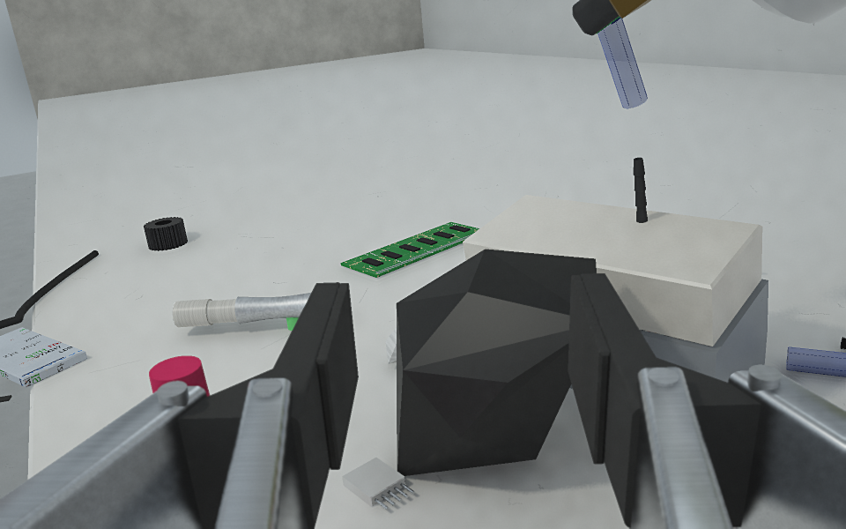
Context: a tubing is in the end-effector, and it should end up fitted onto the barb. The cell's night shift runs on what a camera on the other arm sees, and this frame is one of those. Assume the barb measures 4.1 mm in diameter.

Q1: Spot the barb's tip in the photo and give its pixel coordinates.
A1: [638, 159]
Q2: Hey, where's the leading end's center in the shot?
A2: [635, 102]
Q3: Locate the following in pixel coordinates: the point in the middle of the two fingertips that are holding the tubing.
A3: [594, 14]
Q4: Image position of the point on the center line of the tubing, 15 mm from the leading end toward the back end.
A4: [621, 62]
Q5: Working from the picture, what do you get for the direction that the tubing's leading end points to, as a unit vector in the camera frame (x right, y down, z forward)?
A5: [0.42, 0.81, 0.42]
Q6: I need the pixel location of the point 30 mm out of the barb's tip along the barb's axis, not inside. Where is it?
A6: [633, 75]
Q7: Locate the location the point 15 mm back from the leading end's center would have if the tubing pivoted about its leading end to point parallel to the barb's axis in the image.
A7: [632, 59]
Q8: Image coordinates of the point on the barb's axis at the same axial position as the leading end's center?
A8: [634, 104]
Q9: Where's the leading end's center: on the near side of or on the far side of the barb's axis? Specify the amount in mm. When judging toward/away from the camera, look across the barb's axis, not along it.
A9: Far side, 1 mm
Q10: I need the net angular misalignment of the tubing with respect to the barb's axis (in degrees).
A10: 14 deg
